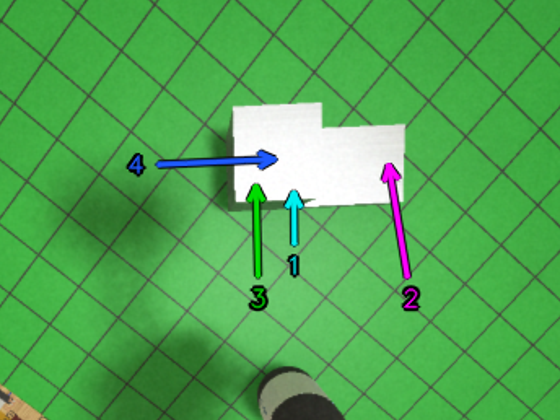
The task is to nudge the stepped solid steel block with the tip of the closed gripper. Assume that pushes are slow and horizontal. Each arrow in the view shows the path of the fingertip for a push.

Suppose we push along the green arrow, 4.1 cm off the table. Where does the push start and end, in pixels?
From [258, 275] to [256, 186]

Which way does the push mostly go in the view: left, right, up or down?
up

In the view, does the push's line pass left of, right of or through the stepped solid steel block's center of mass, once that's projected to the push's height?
Left of it

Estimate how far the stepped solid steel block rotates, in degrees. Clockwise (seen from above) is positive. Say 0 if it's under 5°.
13
